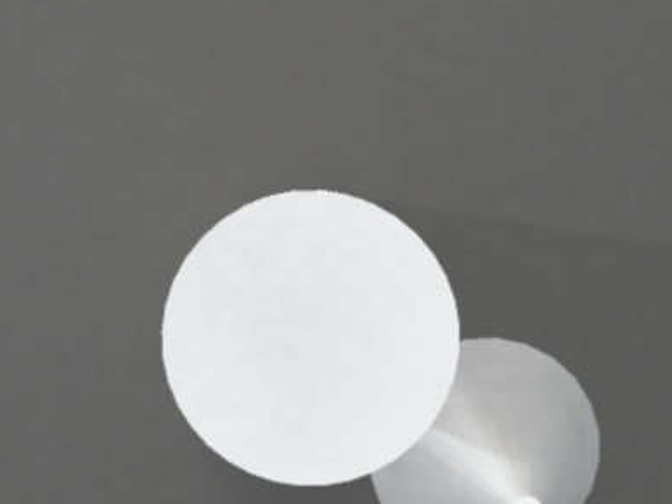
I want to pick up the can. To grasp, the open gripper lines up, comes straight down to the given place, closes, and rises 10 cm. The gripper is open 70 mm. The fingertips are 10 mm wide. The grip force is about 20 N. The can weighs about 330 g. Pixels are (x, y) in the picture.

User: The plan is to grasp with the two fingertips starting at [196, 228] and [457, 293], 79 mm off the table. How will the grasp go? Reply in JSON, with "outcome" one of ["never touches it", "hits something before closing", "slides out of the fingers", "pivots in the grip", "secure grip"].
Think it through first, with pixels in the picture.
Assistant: Way in: clear.
The fingers overlap it by 43 mm from their tips.
Width at the pads: 63 mm
Once gripped, the pads press on it about 5° from head-on.
Weight: about 330 g
Center of mass: [308, 311], 16 mm horizontally from the middle of where it's gripped
The pads can hold that.
Answer: {"outcome": "secure grip"}
